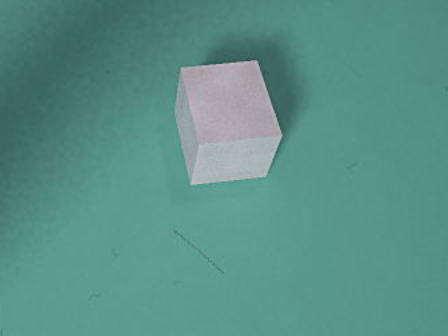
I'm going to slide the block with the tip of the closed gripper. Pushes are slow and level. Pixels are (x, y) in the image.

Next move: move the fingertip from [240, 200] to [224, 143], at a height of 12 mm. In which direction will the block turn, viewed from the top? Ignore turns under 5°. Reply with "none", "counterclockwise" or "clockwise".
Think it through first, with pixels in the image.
In the image, it goes mostly up.
The center of mass is at [223, 122]. Projected to the push's height, it's at [222, 128].
The push's line passes through the center of mass.
Pushing up, through the center of mass, slides it with almost no turn.
Answer: none
